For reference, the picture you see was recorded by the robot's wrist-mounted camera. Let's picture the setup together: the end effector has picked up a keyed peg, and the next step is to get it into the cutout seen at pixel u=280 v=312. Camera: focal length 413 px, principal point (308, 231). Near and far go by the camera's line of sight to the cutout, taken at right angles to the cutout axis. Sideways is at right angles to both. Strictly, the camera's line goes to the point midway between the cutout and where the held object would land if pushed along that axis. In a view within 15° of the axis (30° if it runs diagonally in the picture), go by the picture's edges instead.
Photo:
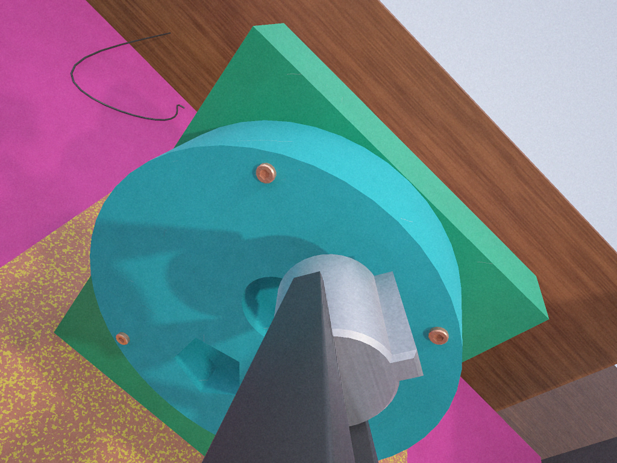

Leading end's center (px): (328, 296)
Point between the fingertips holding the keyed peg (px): (327, 327)
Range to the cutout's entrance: 17.0 cm
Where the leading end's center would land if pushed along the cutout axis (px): (340, 269)
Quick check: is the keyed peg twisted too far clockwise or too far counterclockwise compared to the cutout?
clockwise
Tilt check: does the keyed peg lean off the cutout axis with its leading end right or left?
Left
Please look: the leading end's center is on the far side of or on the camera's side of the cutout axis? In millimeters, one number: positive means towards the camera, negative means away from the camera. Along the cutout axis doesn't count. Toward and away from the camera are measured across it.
33
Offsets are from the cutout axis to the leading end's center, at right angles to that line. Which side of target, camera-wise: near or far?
Near.
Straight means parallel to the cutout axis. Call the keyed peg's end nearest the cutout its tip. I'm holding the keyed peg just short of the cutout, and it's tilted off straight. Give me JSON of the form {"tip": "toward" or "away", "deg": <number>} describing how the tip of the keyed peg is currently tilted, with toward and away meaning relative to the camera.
{"tip": "away", "deg": 8}
